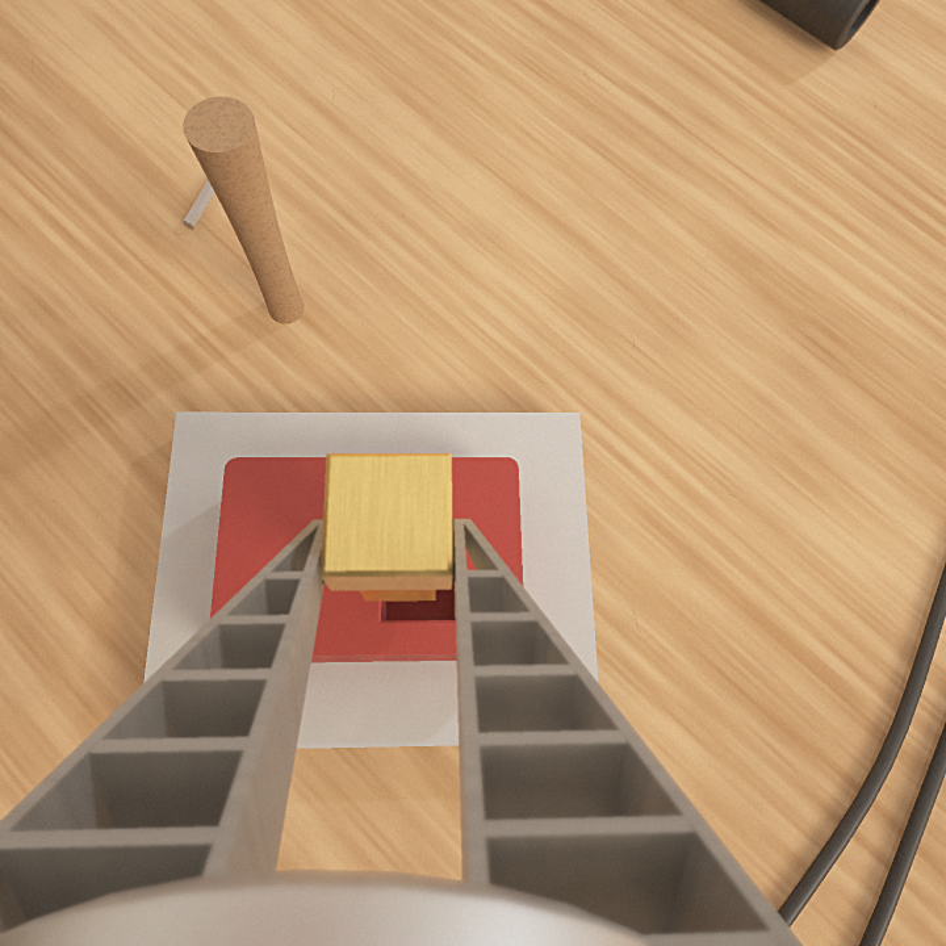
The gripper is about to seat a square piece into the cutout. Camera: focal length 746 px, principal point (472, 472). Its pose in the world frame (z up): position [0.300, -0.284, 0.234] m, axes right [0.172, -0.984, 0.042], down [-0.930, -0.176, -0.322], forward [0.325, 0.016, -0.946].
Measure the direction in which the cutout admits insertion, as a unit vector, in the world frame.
[0.00, 0.00, -1.00]
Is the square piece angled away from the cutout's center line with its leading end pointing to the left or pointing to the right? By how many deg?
0 degrees
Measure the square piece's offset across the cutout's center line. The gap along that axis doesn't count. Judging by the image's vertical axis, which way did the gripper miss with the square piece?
Up
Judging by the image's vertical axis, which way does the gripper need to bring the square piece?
Down
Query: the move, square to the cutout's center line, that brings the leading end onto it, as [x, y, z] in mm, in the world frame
[-1.6, -4.9, 0.0]
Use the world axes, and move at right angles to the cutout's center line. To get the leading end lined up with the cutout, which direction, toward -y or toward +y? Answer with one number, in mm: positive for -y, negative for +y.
4.9
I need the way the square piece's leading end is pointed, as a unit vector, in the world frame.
[0.00, 0.00, -1.00]
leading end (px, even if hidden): (401, 567)
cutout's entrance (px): (419, 582)
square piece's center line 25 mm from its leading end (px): (395, 545)
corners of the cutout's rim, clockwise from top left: (382, 545), (456, 545), (457, 619), (380, 620)
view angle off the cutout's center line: 11 degrees
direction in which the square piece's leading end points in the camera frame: [-0.04, 0.32, 0.95]
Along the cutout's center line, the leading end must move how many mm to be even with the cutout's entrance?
Unclear when looking along the axis: probably 2 to 23 mm. A side view would help.
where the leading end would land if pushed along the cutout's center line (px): (402, 573)
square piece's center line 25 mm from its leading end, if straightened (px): (395, 545)
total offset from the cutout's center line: 5.2 mm
